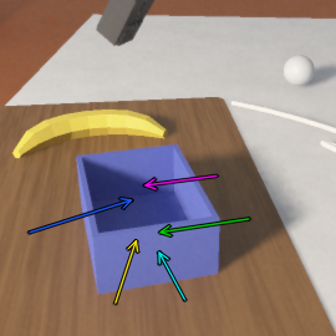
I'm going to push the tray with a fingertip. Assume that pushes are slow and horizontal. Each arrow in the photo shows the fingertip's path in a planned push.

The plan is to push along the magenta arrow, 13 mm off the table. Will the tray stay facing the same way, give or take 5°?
No
